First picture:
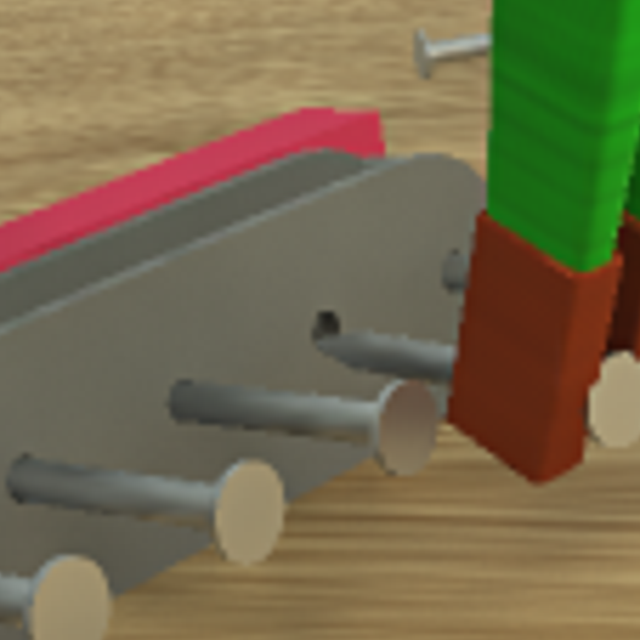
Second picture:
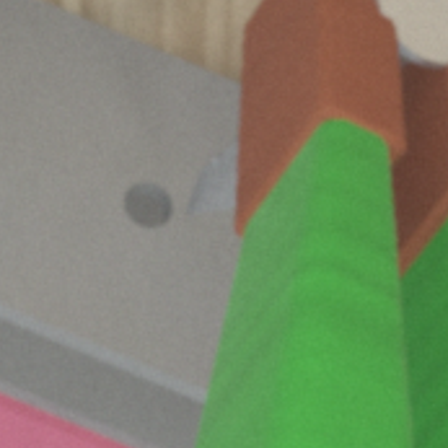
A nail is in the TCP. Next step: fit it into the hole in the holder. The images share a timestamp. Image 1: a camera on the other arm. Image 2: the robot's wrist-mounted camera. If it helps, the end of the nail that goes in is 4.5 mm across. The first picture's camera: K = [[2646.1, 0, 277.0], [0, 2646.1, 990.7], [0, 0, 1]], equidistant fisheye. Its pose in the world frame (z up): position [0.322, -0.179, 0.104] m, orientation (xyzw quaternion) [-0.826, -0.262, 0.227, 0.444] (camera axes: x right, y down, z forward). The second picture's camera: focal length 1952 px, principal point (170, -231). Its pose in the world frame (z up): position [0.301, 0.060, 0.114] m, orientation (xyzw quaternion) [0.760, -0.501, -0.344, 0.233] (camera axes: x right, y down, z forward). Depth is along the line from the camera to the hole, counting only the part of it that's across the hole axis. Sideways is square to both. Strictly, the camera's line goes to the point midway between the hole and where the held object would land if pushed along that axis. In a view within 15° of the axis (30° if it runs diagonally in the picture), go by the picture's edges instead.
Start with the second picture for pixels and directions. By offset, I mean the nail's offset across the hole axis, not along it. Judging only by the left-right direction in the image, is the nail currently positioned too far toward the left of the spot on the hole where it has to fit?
No

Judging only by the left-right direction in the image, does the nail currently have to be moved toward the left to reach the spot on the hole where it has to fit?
Yes

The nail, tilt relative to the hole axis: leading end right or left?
left

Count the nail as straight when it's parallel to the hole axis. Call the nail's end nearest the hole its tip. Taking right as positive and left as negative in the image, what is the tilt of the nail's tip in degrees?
-9°
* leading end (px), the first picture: (317, 342)
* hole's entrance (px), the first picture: (326, 331)
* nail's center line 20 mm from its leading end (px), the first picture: (439, 365)
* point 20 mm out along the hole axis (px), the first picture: (466, 346)
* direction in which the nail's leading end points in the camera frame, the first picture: [-0.64, -0.30, 0.71]
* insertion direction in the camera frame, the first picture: [-0.76, -0.23, 0.61]
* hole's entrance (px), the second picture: (148, 205)
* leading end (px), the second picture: (189, 212)
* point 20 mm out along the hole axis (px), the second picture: (203, 110)
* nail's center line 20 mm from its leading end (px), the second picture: (281, 134)
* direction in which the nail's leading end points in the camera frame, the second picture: [-0.41, 0.52, 0.75]
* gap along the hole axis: 1.9 mm
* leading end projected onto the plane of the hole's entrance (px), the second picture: (183, 220)
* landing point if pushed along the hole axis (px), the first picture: (305, 341)
